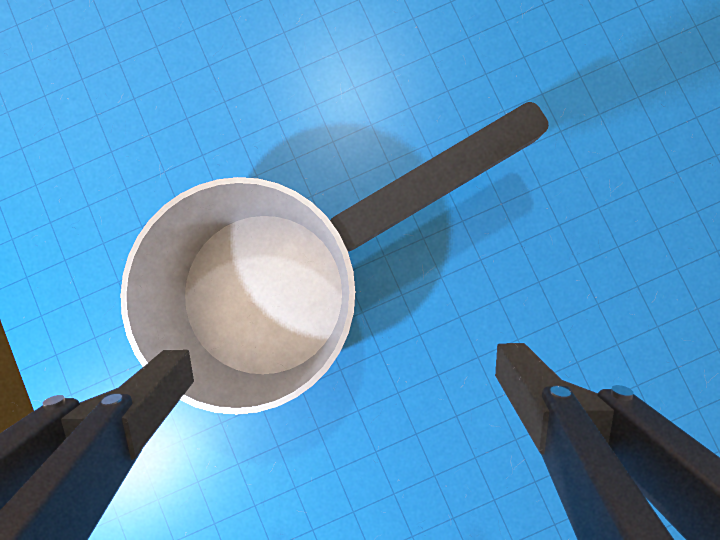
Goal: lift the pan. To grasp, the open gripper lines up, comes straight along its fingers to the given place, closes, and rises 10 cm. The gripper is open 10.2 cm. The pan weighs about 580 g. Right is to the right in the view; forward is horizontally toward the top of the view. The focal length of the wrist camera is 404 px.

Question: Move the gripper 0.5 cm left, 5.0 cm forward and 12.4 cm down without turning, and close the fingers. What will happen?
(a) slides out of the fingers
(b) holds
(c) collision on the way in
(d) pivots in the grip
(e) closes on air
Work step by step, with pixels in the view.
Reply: Open fingertips: (270, 255) and (426, 251)
Their height above the table: 4.0 cm
Way in: clear.
The fingers overlap it by 2.6 cm from their tips.
Width at the pads: 1.7 cm
Once gripped, the pads press on it about 10° from head-on.
Weight: about 580 g
Center of mass: (267, 286)
That's more twist than the pads can resist.
Answer: d

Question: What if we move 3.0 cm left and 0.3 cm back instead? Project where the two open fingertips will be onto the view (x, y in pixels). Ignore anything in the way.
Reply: (104, 375) and (405, 369)

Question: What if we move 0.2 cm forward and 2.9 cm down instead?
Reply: (223, 350) and (473, 345)

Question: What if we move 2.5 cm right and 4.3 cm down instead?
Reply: (289, 349) and (523, 345)

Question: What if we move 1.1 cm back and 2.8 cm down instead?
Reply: (221, 381) and (475, 377)

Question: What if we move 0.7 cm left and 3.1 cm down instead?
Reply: (206, 353) and (454, 348)

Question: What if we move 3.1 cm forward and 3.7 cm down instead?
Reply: (230, 278) and (468, 272)

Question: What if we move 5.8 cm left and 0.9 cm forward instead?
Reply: (25, 339) and (322, 333)

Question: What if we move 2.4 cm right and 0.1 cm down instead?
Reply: (262, 365) and (566, 360)
